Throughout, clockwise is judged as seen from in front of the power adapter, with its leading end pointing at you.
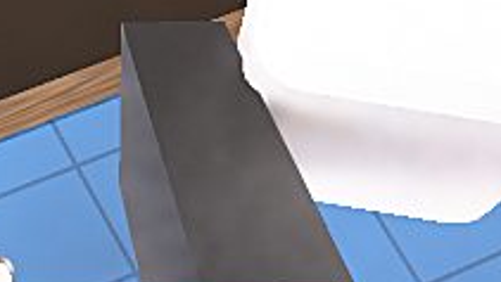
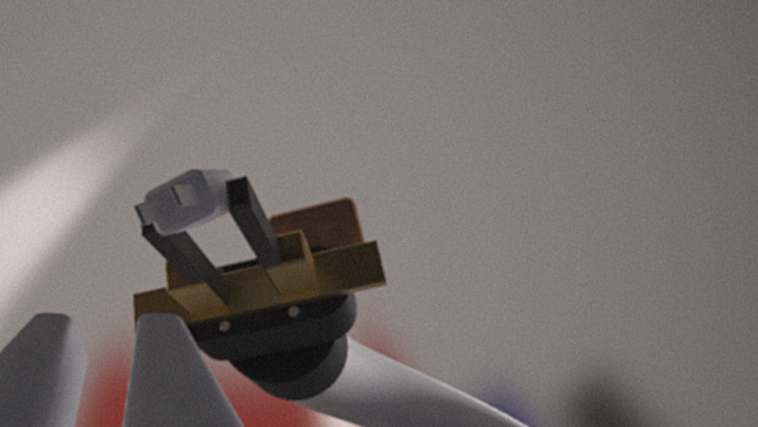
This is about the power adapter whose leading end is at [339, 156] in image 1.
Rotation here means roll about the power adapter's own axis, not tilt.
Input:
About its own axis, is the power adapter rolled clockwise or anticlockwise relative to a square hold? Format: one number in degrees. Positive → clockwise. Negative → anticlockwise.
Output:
-11
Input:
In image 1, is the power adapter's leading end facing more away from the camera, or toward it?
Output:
away
